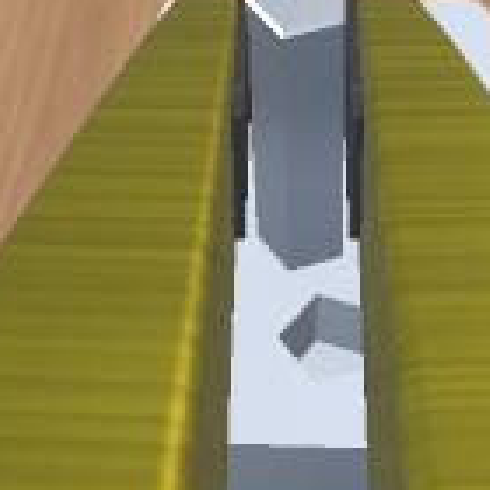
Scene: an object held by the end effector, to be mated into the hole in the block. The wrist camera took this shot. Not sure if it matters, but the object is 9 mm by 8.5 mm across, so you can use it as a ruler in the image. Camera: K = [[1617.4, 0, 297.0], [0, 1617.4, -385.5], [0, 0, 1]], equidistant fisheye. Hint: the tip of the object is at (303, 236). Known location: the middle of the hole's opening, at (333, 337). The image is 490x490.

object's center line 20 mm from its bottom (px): (302, 116)
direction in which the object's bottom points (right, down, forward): [0.01, 0.83, 0.56]
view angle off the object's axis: 34.3°
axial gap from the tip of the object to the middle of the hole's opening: 4.2 mm
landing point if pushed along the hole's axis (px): (303, 258)

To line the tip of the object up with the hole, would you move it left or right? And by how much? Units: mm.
3.2 mm right

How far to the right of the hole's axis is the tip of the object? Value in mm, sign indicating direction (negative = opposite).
-3.2

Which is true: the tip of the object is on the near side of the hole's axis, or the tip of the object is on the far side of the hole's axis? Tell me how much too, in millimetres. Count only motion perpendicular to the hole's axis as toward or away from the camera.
9.6 mm to the far side

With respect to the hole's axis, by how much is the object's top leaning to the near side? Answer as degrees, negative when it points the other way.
-0.6
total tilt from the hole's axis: 0.9°
